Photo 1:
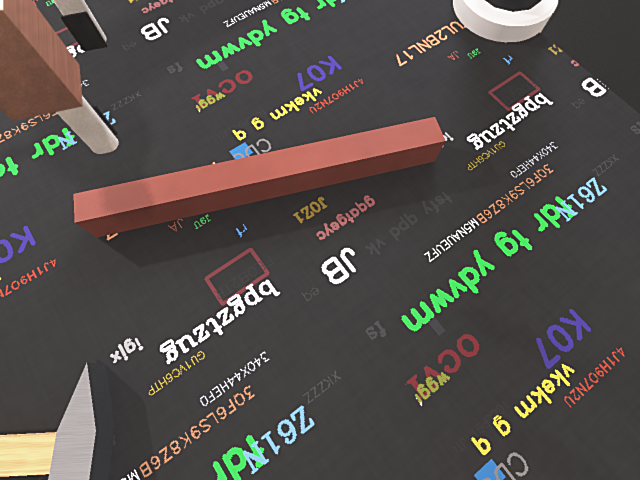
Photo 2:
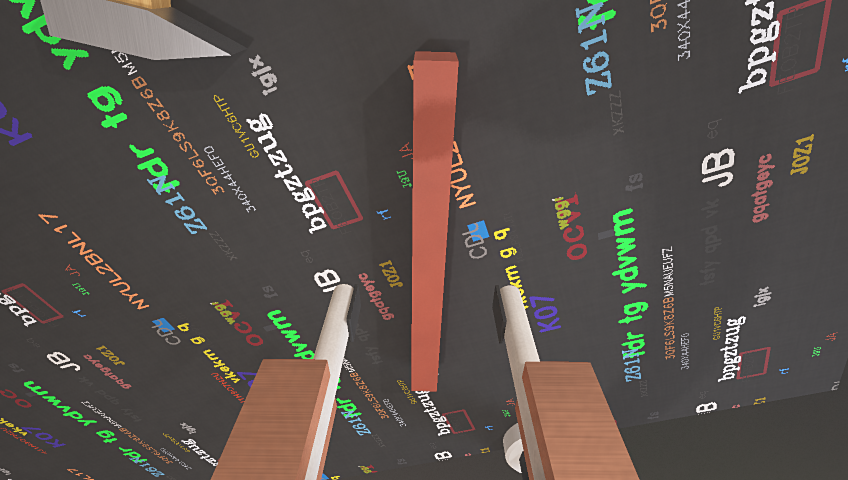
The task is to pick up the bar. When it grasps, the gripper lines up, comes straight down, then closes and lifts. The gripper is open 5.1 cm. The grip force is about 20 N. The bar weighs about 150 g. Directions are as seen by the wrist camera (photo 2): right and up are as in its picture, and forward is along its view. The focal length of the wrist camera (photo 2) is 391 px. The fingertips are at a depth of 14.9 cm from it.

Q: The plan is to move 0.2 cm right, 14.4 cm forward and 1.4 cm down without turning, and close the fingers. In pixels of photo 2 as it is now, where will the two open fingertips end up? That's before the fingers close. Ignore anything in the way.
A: (393, 285) and (461, 286)

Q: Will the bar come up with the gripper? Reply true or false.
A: true
